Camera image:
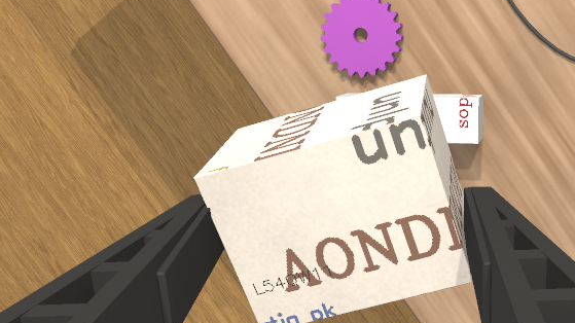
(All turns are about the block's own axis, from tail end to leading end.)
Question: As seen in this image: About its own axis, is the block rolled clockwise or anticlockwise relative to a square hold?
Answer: Anticlockwise
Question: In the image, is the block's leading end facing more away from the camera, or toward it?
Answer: Away
